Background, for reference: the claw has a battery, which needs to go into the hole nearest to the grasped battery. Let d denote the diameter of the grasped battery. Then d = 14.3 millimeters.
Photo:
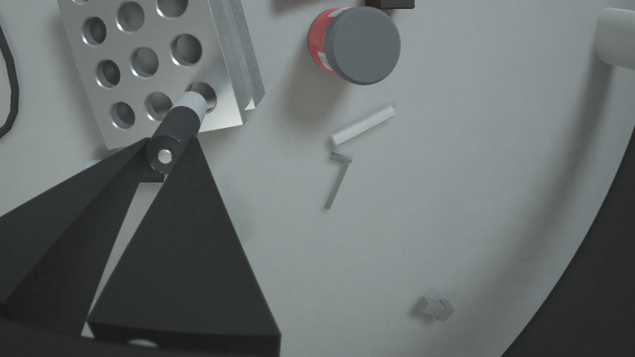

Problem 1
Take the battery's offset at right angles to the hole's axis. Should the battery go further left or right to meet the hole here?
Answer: right
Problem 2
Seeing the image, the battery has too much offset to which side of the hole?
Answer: The left
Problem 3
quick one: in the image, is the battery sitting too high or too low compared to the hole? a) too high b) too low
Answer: b
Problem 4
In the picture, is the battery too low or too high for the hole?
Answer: It's too low in the picture.
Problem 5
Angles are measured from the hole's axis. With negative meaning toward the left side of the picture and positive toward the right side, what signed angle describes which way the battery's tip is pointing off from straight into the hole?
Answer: -12°
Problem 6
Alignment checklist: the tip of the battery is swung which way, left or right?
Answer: left
